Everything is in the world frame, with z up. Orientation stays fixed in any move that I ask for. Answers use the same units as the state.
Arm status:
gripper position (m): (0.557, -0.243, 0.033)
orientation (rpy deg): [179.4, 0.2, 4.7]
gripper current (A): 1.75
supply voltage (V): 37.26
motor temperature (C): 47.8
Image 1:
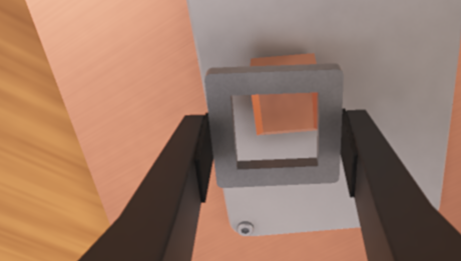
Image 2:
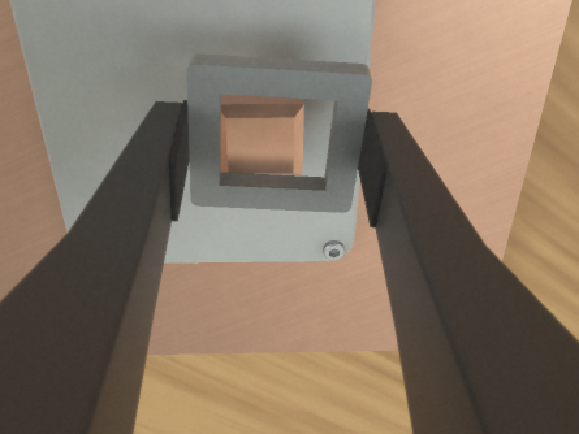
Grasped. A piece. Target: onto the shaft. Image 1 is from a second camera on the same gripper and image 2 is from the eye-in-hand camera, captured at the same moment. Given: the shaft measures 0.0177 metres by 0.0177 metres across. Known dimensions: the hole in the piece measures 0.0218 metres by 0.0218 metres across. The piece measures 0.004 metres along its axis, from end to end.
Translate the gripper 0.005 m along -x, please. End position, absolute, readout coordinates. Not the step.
(0.552, -0.243, 0.033)

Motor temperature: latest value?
47.8 C
